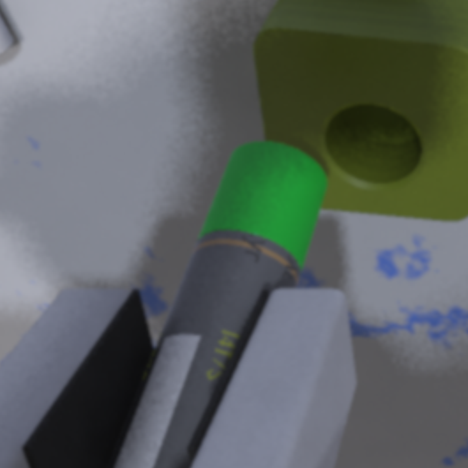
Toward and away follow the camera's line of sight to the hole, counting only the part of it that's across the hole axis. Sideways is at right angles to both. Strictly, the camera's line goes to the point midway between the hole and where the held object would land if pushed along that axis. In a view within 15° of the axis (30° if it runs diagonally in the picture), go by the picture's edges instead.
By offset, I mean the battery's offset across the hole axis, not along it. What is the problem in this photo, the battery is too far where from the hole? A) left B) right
A
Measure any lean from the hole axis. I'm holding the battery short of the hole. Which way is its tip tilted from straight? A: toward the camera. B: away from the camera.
A
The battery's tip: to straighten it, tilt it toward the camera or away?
Away, by 13°.
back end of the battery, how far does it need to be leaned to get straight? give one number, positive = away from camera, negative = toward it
-13°
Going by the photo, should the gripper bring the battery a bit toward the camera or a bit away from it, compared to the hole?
A bit away from the camera, 1.4 mm.
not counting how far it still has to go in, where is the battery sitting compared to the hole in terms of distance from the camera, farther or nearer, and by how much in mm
nearer, 1.4 mm
